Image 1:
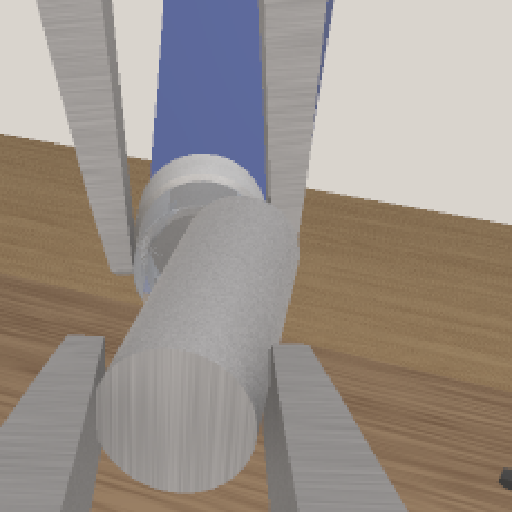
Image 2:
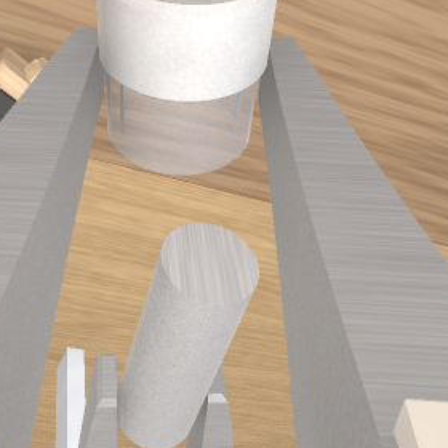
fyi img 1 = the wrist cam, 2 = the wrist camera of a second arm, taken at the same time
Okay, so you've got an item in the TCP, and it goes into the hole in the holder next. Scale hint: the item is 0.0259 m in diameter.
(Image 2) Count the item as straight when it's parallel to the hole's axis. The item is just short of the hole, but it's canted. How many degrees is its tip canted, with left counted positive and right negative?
-9.6°

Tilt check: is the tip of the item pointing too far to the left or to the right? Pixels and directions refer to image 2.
right

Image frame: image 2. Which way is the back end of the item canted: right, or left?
It's canted left.

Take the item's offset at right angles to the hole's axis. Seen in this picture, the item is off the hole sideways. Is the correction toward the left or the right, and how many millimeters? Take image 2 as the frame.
Toward the left, 10.9 mm

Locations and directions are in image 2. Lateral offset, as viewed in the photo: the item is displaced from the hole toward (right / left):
Right

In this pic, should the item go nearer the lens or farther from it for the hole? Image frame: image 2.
Farther

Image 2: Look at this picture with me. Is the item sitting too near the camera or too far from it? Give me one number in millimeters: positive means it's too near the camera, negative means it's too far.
+15.8 mm

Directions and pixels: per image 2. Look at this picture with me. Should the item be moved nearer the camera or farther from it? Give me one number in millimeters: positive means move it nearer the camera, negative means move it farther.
-15.8 mm
